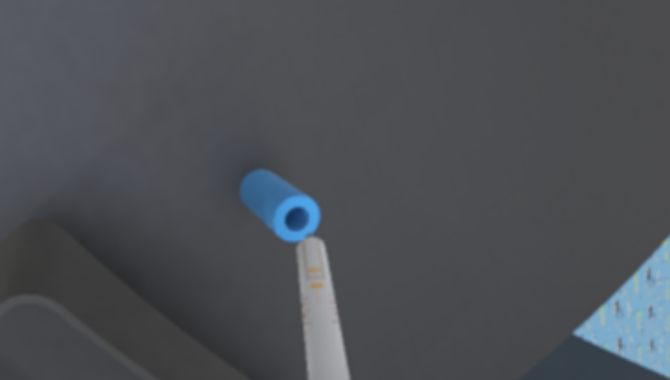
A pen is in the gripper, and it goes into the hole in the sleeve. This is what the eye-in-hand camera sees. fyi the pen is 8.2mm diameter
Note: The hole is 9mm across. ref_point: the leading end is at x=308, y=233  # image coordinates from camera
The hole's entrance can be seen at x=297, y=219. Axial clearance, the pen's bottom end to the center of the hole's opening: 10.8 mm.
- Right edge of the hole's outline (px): x=309, y=217
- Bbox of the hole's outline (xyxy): [284, 206, 309, 231]
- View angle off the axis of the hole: 29°
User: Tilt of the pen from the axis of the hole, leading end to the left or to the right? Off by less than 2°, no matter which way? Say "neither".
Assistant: Right
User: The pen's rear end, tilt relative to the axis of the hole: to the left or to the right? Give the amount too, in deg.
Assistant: Left, 19°
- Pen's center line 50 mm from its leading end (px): x=321, y=326
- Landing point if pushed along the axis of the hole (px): x=295, y=223
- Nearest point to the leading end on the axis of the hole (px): x=310, y=229
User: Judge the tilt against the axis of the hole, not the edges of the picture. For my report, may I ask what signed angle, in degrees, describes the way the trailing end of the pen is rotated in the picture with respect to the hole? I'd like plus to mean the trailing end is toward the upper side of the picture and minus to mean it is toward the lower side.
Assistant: -7°
